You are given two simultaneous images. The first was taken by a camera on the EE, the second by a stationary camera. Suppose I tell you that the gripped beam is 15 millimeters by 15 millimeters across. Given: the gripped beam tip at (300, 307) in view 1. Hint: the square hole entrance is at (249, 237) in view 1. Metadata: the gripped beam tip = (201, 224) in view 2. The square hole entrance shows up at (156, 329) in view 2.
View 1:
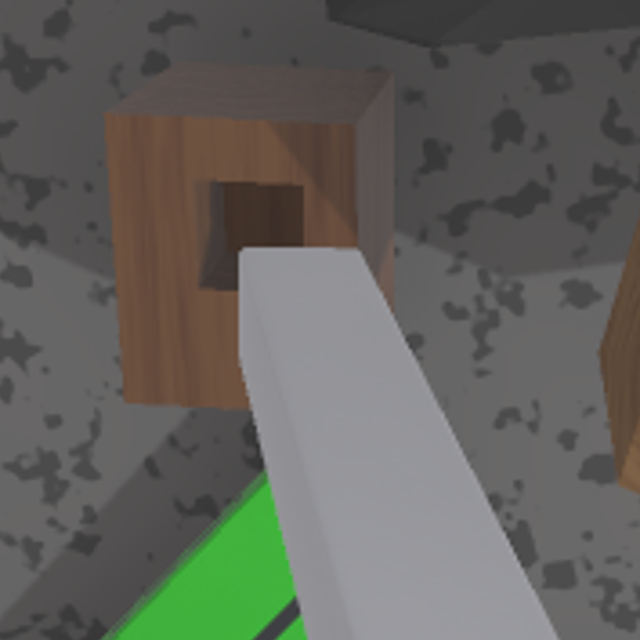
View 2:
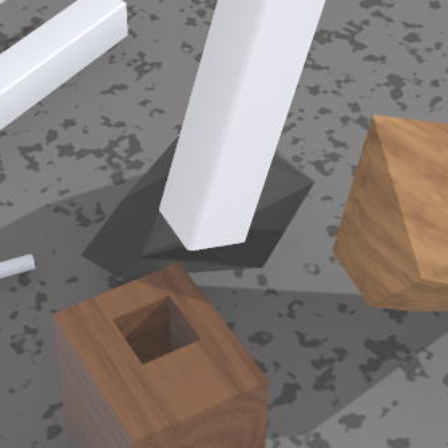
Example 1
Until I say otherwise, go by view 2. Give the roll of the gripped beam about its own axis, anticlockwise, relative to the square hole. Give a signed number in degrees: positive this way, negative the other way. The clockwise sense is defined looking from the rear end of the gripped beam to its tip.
-2.0
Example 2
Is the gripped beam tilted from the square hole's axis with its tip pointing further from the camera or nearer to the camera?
nearer
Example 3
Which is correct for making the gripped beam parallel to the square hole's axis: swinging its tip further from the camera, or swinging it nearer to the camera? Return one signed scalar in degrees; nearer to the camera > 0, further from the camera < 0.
-7.0
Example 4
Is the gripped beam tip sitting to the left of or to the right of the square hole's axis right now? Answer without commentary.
right
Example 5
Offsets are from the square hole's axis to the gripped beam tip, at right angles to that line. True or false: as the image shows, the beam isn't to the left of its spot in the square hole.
True
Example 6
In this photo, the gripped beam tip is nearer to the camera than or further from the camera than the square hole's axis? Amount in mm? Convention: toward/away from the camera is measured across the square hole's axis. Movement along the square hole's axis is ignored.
5 mm further
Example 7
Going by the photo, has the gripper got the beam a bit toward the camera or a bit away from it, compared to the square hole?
A bit away from the camera, 5 mm.
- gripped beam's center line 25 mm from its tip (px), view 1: (324, 373)
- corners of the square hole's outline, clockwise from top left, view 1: (192, 179), (303, 184), (305, 294), (197, 289)
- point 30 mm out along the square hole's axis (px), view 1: (203, 298)
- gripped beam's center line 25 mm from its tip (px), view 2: (229, 134)
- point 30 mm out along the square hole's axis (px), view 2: (152, 240)
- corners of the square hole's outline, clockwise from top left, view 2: (112, 319), (169, 295), (201, 339), (142, 364)
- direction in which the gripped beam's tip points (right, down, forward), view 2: [-0.19, 0.81, 0.56]
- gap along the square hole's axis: 30 mm
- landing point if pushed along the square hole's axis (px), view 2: (202, 312)
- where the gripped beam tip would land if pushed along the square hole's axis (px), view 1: (335, 246)
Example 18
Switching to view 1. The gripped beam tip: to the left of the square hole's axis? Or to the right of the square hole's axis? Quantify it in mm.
12 mm right
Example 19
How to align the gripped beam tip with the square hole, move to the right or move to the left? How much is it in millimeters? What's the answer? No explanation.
12 mm left
